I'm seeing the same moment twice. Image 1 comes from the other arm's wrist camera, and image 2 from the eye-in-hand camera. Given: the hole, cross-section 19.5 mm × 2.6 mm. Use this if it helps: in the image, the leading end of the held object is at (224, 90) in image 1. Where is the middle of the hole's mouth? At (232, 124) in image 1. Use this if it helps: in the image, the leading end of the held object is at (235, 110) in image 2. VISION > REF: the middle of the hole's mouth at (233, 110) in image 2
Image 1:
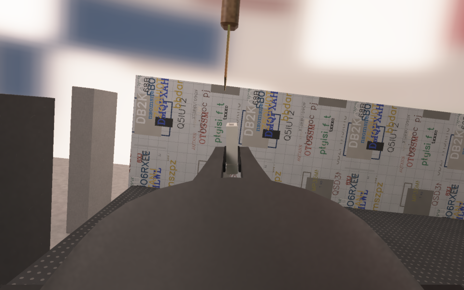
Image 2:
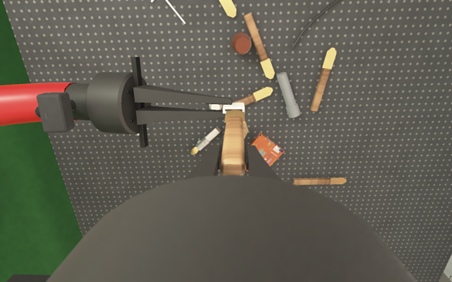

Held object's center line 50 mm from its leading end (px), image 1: (230, 8)
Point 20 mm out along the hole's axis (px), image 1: (232, 93)
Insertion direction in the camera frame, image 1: [0.00, 0.99, 0.16]
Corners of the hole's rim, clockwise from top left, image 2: (224, 109), (242, 109), (242, 111), (224, 111)
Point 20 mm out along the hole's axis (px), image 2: (233, 114)
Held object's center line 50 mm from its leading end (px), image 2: (234, 126)
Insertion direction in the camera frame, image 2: [0.03, -0.31, 0.95]
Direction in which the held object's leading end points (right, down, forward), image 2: [0.04, -0.38, 0.92]
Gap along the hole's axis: 22 mm
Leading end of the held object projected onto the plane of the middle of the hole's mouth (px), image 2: (235, 106)
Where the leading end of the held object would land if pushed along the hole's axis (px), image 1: (224, 123)

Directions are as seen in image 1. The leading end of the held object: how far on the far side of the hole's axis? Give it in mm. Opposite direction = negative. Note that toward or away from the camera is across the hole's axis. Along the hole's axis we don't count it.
2

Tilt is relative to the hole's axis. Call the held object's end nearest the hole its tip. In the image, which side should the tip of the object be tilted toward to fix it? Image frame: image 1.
Right

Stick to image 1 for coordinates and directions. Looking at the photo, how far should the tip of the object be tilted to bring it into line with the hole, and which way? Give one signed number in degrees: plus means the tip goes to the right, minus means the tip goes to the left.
4.5°
